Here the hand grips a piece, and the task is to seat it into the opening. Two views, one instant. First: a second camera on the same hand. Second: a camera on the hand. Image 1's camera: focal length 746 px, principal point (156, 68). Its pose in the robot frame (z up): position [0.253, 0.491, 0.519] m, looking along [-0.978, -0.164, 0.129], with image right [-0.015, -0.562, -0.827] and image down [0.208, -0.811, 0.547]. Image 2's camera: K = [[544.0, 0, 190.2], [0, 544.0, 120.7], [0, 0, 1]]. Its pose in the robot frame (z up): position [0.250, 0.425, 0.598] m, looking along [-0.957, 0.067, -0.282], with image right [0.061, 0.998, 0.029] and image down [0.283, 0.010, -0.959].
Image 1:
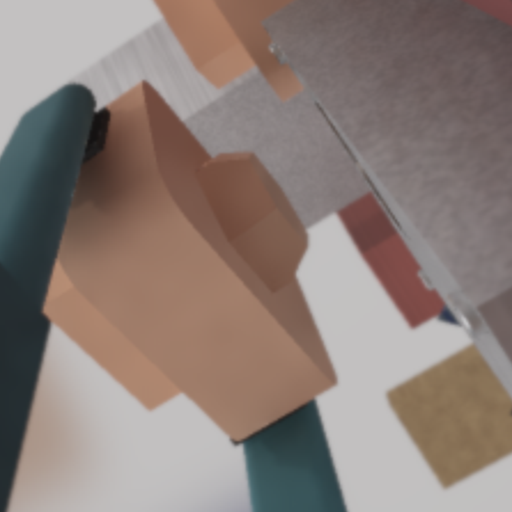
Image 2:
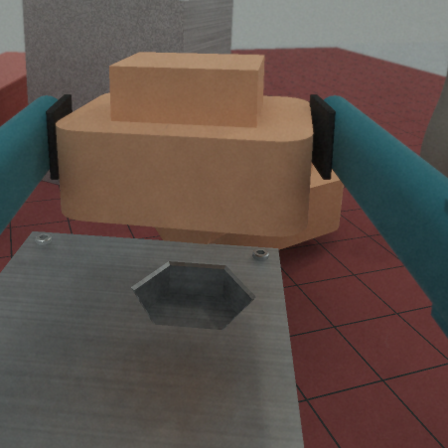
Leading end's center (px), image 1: (279, 197)
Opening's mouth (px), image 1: (358, 165)
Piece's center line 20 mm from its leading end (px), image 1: (192, 252)
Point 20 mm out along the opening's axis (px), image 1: (262, 224)
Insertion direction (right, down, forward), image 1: [0.83, -0.55, -0.13]
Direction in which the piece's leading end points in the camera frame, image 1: [0.81, -0.56, -0.17]
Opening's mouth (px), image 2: (193, 292)
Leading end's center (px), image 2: (192, 225)
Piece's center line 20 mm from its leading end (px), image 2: (192, 153)
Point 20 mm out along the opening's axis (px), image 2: (195, 222)
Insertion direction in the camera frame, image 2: [-0.03, 0.96, 0.28]
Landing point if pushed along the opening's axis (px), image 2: (190, 277)
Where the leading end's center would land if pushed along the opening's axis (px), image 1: (349, 154)

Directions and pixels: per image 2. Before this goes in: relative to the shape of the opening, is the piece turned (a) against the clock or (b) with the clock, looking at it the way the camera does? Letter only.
b

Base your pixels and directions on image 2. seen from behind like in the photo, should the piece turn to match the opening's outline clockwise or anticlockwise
anticlockwise

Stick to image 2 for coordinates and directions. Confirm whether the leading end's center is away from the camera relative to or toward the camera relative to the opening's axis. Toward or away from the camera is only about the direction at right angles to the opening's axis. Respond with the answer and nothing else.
Away

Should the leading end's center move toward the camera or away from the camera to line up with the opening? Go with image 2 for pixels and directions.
Toward

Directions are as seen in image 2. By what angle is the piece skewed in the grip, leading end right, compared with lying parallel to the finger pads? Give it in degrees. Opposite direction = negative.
0

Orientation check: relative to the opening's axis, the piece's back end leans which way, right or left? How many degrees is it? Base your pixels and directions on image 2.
Left, 2 degrees

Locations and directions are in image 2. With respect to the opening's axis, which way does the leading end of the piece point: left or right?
Right

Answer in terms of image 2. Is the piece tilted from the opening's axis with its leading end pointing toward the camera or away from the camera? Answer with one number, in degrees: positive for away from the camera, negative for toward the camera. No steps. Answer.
-2

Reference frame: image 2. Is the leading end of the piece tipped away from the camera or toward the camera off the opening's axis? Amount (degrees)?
Toward, 2 degrees

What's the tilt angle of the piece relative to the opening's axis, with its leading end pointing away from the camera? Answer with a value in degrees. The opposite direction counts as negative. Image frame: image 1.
-2
